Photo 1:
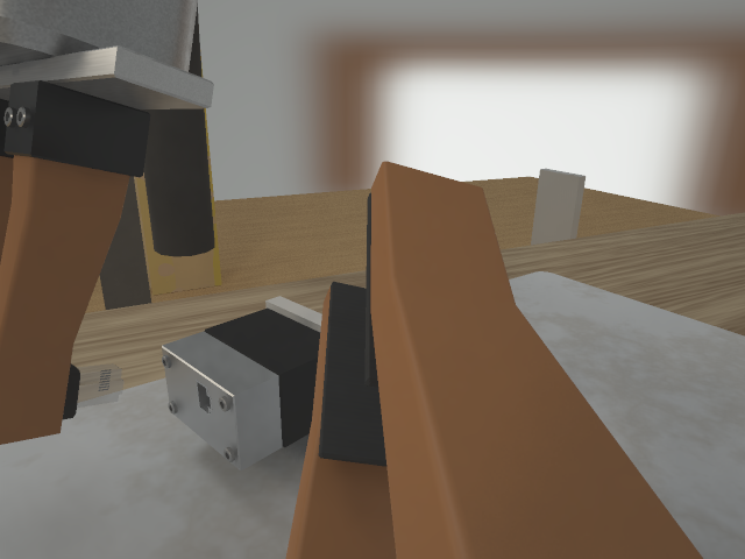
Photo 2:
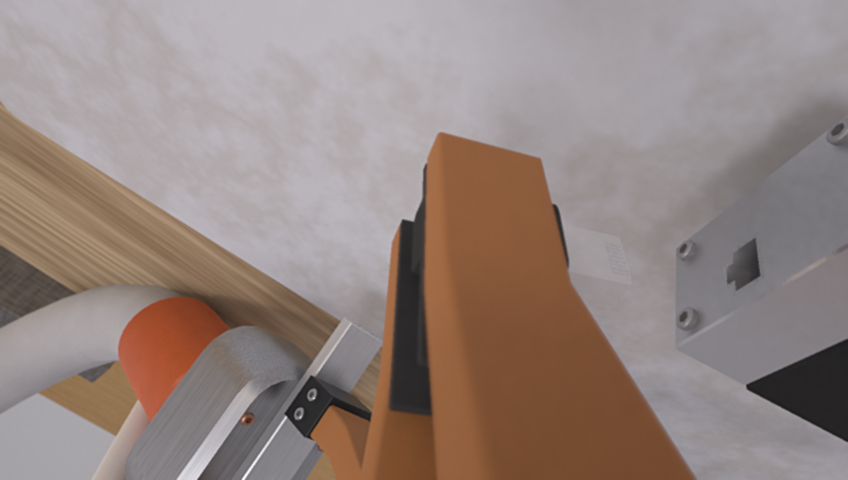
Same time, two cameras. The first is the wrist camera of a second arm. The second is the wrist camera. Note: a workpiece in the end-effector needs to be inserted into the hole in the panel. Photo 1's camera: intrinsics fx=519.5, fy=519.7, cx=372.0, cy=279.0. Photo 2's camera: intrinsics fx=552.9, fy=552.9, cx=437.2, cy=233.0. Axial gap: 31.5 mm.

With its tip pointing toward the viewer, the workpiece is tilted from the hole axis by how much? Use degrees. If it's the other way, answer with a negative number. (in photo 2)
-11

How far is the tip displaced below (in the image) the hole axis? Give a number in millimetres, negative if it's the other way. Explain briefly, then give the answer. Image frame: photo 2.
Tip at (617, 270), hole at (746, 264)
Gap along the axis ≈ 31.5 mm
Pushed straight in, it lands at (751, 342)
Its miss has a component of 65.9 px toward the bottom of the picture
Scale that way ≈ 4.78 px/mm
Offset = 65.9 / 4.78 = 13.8 mm
Answer: +13.8

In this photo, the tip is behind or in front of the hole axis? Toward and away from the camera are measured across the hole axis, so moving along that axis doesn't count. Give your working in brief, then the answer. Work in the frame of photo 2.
Photo 2: tip at (617, 270), hole at (746, 264)
Photo 1: tip at (115, 382), hole at (203, 397)
Let g be the gap along the axis, d the offset away from photo 2's camera, and s the offset downward in photo 2
s ≈ 13.8 mm
In photo 2 it looks 17.8 mm out along the axis: 0.85 g + 0.53 d - 0.03 s = 17.8
In photo 1 it looks -17.1 mm across the axis (down is positive): 1.0 d - 0.08 s = -17.1
Solving: g = 31.4 mm, d = -16.0 mm
Answer: in front

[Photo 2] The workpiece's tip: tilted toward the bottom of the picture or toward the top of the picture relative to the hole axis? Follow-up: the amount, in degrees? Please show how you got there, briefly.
Tip at (617, 270)
30 mm back along its center line: (474, 239)
If it were straight, that would be at (483, 198)
The difference has a component of 36.8 px toward the bottom of the picture
At about 5.36 px/mm, that's 36.8 / 5.36 = 6.9 mm
Its rear end leans asin(6.9 / 30) = 13° that way, so its tip points toward the top of the picture
Answer: 13° up
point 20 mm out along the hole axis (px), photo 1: (155, 418)
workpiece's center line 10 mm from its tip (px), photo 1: (85, 386)
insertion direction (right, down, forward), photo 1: [0.68, -0.24, 0.69]
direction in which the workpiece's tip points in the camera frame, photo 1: [0.61, 0.03, 0.79]
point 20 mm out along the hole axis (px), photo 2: (670, 222)
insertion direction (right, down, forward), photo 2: [0.88, 0.46, 0.09]
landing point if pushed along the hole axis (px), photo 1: (198, 351)

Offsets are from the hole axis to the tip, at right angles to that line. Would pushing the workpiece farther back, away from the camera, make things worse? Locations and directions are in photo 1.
No

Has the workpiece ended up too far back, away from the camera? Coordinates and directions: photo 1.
No
